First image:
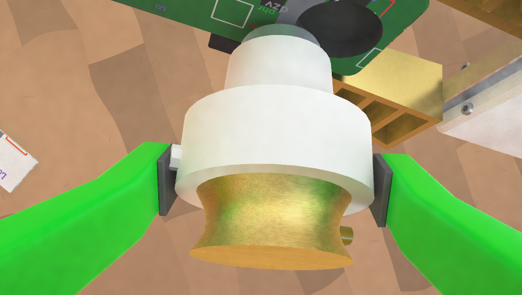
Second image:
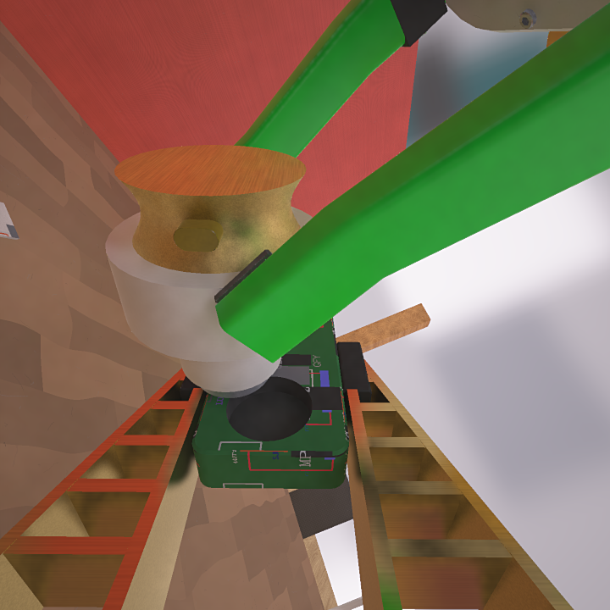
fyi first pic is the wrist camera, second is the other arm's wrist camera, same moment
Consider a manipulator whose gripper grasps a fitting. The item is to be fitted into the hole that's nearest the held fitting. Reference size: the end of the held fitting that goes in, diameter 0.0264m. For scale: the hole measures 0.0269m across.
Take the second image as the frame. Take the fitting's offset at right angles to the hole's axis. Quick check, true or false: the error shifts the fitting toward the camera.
False
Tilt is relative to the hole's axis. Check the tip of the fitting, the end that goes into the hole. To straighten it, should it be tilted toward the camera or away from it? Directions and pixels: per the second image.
Toward the camera
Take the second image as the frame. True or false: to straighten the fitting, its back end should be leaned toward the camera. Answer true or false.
false
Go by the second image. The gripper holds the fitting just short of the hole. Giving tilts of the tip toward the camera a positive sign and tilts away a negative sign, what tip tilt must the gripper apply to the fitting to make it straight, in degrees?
+5°
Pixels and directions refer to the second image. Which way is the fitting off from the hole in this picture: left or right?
left
